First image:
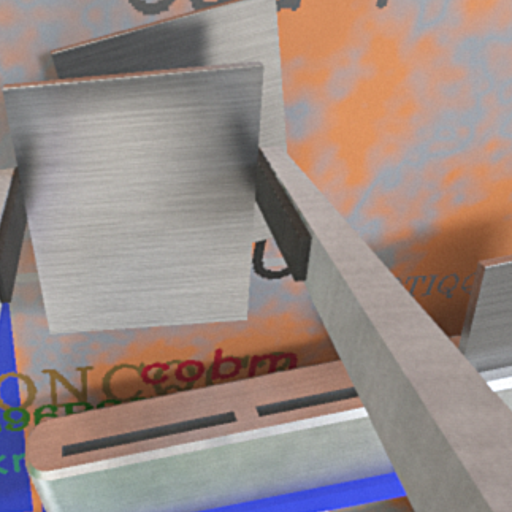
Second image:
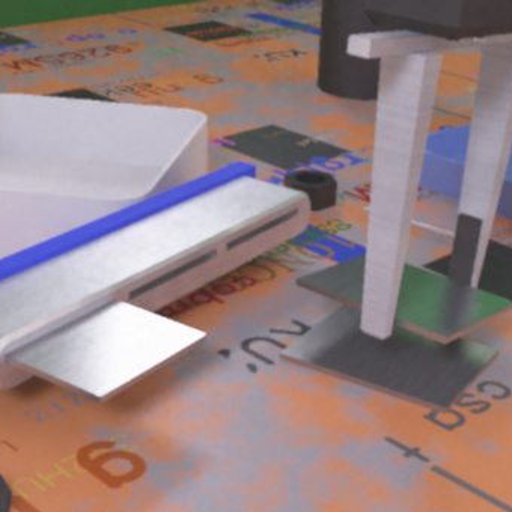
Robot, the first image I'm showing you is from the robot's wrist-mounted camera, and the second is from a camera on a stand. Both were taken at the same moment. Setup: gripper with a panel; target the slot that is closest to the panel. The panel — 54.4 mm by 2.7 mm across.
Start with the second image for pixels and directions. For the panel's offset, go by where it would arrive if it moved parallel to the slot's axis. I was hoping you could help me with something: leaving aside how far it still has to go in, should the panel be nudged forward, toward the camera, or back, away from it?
back
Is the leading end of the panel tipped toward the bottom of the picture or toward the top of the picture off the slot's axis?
up
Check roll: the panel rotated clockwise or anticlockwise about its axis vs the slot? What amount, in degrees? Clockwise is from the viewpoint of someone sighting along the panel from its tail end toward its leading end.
clockwise, 4.9°
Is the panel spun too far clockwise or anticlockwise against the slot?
clockwise
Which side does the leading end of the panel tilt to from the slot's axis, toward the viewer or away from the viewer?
away
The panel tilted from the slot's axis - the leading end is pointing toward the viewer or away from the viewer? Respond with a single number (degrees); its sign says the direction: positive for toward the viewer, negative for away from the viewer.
-4.9
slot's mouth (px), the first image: [148, 433]
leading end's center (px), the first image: [147, 323]
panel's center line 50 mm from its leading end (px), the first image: [137, 167]
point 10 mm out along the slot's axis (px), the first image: [143, 414]
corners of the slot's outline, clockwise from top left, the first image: [61, 446], [233, 411], [237, 421], [61, 457]
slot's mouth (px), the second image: [264, 228]
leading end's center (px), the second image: [335, 267]
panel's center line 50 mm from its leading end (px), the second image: [434, 304]
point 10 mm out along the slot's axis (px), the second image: [282, 233]
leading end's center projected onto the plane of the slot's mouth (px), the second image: [255, 241]
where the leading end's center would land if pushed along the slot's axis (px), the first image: [166, 416]
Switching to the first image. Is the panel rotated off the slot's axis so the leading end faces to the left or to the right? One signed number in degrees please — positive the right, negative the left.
-5.5
